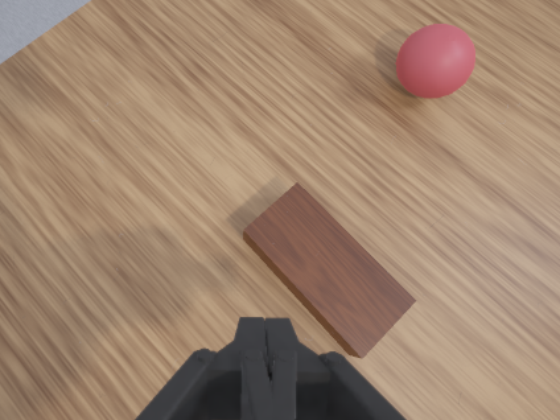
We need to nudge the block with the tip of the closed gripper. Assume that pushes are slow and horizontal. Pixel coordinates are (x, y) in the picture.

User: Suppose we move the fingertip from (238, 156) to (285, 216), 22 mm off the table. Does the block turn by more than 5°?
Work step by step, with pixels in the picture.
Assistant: In the picture, it goes mostly down.
The center of mass is at (322, 267).
The push's line passes through the center of mass.
Pushing down, through the center of mass, slides it with almost no turn.
Answer: No.
